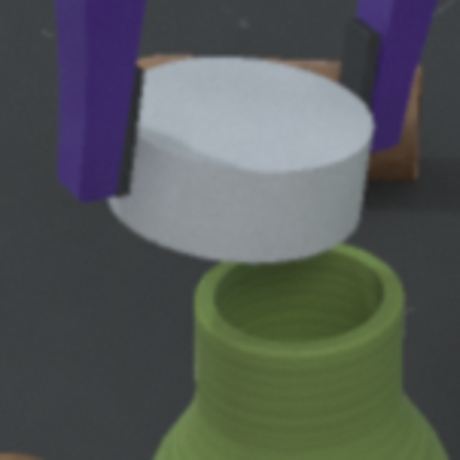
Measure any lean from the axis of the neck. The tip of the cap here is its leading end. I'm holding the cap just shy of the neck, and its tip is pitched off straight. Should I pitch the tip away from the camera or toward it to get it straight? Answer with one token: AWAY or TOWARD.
AWAY
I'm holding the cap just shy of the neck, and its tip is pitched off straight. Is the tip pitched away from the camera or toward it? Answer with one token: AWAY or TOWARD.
TOWARD
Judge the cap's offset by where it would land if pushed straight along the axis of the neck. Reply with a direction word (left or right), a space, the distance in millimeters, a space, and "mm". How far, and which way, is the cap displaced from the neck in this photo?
left 9.1 mm
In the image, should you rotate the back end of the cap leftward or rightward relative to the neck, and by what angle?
Leftward, 7°
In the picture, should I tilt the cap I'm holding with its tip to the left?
No
